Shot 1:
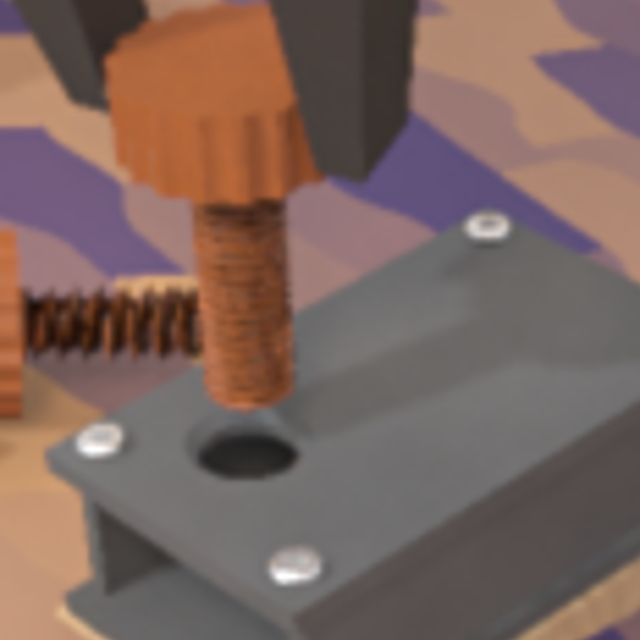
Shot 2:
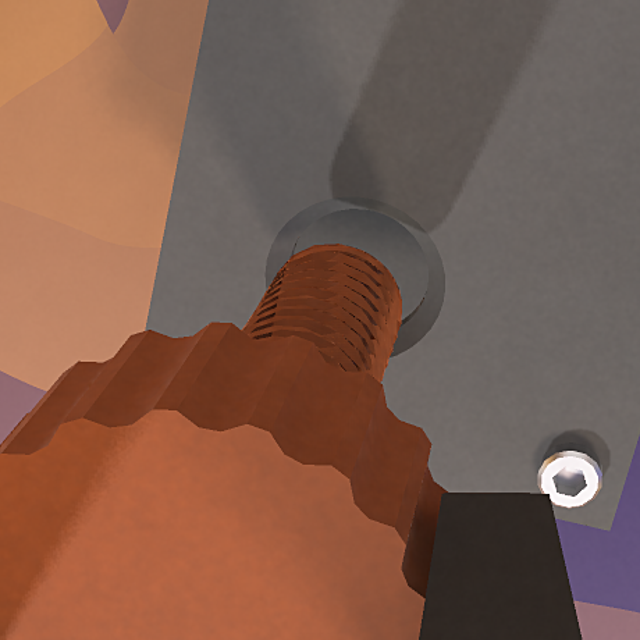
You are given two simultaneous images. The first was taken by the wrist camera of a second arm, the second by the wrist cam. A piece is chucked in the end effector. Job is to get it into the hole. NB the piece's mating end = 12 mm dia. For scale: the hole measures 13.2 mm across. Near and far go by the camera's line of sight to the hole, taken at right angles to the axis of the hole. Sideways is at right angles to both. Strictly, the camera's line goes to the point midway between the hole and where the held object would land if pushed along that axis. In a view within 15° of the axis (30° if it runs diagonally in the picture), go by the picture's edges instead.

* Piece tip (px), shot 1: (250,385)
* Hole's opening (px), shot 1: (249,441)
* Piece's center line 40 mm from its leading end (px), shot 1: (232,100)
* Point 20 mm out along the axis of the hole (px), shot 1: (240,310)
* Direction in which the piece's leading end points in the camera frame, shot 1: [0.06, 0.73, 0.68]
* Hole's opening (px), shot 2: (355,281)
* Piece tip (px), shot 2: (337,303)
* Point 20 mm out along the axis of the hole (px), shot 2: (308,381)
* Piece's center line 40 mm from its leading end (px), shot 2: (204,582)
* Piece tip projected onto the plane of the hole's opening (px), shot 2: (354,268)
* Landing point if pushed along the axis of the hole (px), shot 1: (254,436)
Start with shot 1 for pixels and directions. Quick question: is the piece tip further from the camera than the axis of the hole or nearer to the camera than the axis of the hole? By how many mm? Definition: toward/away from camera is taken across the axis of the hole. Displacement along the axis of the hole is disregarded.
Further, 1.1 mm
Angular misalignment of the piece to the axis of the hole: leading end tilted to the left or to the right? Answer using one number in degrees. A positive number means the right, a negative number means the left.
0.0
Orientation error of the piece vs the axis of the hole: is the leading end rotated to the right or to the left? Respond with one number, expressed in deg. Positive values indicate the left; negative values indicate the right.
0.0
